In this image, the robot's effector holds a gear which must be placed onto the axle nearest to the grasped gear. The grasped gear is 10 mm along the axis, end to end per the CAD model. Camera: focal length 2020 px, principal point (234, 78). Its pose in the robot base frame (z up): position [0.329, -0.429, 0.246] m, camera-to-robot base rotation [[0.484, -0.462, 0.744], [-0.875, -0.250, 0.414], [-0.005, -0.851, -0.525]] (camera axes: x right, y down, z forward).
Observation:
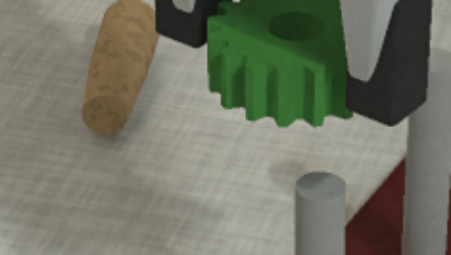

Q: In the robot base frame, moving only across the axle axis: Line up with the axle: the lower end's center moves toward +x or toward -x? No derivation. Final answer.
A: +x

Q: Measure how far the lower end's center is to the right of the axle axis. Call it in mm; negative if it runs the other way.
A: -5

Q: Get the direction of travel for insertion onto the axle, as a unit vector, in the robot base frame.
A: [0.00, 0.00, -1.00]

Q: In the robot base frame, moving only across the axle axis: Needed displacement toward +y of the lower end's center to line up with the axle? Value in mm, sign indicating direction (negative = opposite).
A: -5

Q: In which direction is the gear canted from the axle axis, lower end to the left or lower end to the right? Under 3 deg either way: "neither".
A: neither

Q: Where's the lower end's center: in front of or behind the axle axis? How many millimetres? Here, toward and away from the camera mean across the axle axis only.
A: Behind, 1 mm

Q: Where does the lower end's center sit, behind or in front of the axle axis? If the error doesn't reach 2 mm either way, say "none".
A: none
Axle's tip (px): (320, 185)
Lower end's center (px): (294, 79)
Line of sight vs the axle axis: 55 deg

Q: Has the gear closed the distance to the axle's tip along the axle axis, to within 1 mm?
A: No
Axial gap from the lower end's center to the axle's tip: 20 mm
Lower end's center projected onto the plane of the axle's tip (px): (293, 180)
